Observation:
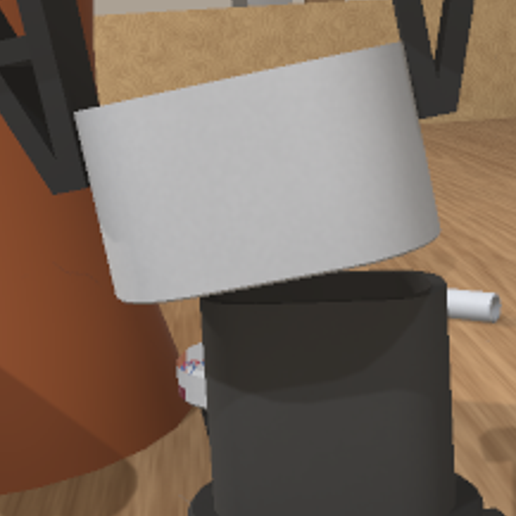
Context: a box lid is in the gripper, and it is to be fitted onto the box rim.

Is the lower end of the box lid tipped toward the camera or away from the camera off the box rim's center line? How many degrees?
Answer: Toward, 1.3°
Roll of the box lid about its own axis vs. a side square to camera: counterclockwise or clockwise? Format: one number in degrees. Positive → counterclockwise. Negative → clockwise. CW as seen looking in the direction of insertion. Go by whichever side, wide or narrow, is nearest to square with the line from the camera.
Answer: -8.6
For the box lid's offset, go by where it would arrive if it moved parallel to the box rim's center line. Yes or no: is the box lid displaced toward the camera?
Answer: Yes
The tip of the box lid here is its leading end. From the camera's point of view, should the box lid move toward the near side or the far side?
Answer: Toward the far side.
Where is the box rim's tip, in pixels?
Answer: (321, 286)
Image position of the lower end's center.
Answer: (278, 262)
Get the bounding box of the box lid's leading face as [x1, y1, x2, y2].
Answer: [118, 224, 441, 305]
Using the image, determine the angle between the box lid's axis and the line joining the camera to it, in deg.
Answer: 79.5°
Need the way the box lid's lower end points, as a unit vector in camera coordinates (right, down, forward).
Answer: [0.21, 0.97, 0.08]
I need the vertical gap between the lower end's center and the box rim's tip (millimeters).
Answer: 4.3 mm
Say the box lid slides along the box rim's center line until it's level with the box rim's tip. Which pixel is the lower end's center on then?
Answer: (280, 303)
